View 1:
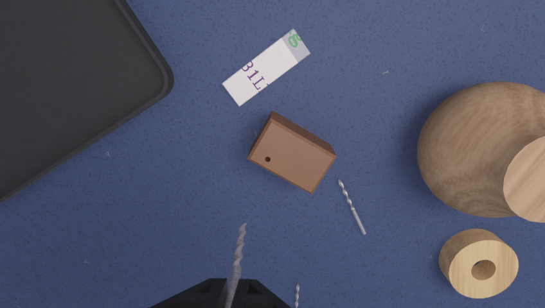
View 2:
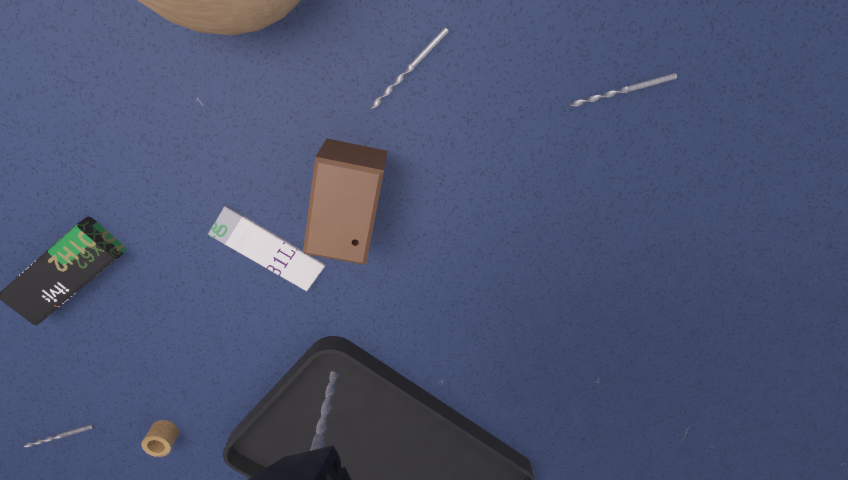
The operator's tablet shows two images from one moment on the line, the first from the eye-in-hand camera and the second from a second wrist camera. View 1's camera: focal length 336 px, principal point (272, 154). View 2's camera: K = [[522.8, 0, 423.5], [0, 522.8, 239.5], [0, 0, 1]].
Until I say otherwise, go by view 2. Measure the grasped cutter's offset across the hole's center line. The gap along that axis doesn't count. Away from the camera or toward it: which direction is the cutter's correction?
Toward the camera.
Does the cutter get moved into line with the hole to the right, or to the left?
left
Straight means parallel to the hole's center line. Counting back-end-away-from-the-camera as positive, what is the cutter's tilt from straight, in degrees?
-2 degrees
